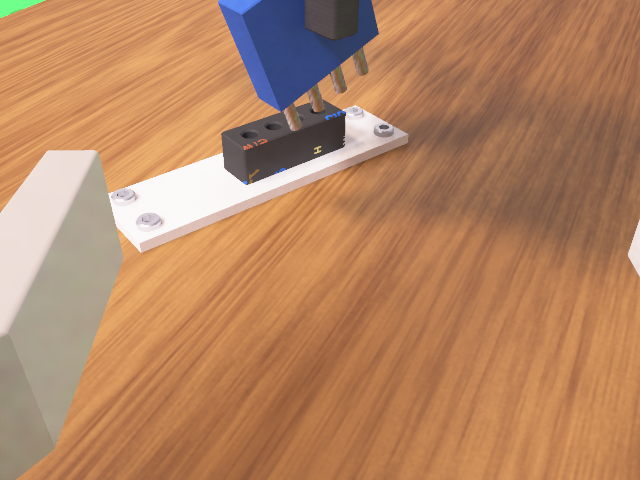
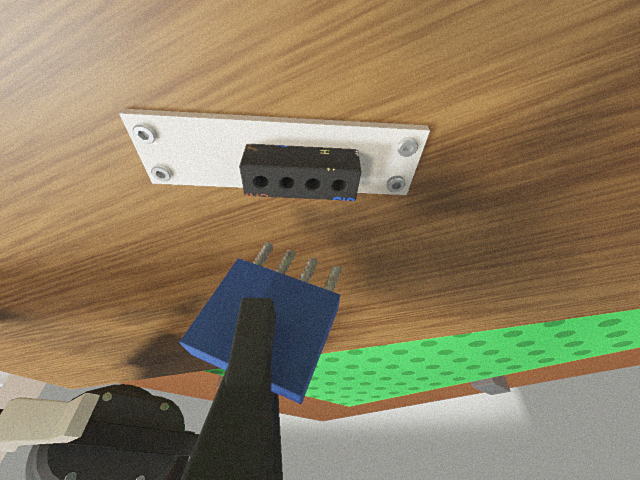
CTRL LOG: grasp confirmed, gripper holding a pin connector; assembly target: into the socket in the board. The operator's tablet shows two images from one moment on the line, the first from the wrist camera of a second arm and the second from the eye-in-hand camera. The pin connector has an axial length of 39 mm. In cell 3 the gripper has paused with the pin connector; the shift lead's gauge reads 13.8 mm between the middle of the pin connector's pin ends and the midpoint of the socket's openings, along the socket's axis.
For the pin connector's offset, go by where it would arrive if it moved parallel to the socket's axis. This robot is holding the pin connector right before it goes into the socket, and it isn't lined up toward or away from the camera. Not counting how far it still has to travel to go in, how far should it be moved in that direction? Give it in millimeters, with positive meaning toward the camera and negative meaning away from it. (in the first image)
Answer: -14.0 mm
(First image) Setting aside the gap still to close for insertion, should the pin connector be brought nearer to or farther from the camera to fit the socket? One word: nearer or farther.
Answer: farther
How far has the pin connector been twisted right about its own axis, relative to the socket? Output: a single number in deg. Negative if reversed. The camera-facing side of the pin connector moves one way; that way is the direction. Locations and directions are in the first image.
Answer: 1
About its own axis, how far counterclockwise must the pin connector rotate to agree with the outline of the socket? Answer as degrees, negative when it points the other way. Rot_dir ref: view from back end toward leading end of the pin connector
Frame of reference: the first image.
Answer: -1
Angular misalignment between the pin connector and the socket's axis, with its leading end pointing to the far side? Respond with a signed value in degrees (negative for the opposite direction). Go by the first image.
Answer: 15
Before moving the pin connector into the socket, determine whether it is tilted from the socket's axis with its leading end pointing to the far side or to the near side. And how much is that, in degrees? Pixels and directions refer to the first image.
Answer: 15° to the far side
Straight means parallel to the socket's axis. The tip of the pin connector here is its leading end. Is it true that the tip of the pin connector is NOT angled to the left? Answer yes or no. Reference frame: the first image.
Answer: yes
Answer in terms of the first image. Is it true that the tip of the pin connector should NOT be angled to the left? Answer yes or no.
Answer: no
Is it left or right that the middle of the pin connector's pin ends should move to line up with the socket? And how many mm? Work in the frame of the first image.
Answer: 12.3 mm left
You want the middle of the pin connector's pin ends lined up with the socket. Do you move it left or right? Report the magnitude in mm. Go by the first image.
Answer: 12.3 mm left
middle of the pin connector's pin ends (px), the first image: (330, 98)
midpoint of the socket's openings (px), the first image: (285, 121)
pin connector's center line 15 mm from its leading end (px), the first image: (315, 52)
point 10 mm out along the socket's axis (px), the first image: (284, 89)
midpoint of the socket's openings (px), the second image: (300, 184)
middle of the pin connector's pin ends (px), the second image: (302, 256)
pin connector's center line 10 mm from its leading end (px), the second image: (289, 281)
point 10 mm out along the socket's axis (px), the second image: (298, 206)
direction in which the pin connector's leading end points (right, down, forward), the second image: [0.37, -0.72, 0.59]
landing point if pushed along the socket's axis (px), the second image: (304, 225)
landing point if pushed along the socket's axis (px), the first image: (329, 145)
